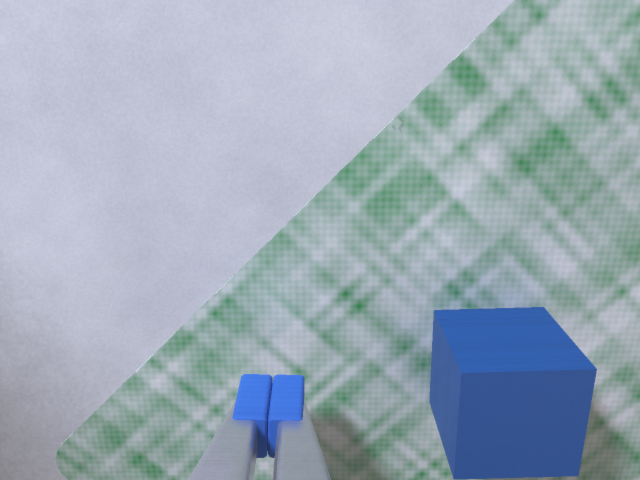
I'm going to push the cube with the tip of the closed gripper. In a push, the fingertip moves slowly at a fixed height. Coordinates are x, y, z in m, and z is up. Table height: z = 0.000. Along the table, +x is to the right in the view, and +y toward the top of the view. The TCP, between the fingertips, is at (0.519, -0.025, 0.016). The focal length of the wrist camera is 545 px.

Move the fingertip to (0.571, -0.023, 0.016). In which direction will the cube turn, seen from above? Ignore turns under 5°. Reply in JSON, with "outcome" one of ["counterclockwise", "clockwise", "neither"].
{"outcome": "neither"}
